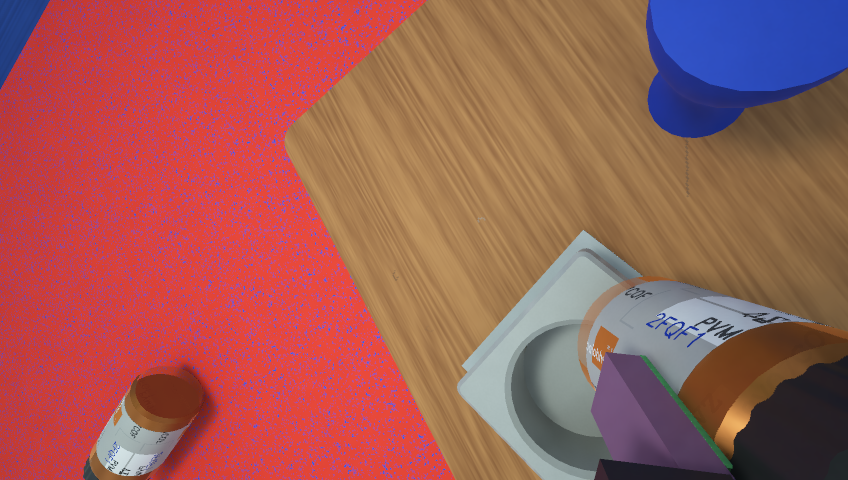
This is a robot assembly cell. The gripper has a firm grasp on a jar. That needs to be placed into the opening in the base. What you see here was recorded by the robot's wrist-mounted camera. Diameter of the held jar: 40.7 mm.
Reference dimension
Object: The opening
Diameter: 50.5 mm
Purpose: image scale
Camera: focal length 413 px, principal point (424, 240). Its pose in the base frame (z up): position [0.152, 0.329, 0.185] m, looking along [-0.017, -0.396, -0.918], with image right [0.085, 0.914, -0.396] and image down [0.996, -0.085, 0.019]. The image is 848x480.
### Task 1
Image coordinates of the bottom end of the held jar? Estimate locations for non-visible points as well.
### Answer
(645, 343)
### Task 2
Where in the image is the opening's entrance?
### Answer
(584, 399)
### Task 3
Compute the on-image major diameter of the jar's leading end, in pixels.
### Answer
127
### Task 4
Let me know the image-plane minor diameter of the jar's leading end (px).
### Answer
120
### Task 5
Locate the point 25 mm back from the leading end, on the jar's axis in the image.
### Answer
(696, 376)
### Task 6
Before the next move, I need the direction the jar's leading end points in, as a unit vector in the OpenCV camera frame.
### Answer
[0.05, -0.07, 1.00]
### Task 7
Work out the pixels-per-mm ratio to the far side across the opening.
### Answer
3.0
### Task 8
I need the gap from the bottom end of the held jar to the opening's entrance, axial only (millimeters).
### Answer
11.5
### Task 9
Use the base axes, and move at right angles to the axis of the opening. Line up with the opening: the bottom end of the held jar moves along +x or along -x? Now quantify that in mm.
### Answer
22.2 mm +x
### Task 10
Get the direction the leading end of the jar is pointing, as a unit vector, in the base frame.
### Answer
[-0.08, -0.35, -0.93]
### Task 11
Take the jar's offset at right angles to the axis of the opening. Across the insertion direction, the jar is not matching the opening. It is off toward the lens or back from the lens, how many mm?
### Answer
Toward the lens, 22.6 mm.
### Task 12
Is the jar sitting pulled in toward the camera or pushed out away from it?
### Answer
Pulled in toward the camera, 22.6 mm.
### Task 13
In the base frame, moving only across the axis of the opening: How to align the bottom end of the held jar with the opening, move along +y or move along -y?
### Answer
-y
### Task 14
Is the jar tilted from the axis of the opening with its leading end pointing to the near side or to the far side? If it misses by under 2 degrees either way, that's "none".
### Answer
Near side
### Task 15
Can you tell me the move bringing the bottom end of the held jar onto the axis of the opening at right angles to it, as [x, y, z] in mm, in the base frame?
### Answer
[22.2, -19.2, 0.0]
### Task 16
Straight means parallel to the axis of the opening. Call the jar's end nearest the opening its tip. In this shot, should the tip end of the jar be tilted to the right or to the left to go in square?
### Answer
It should be tilted to the right.
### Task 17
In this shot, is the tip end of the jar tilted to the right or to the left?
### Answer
It's tilted to the left.
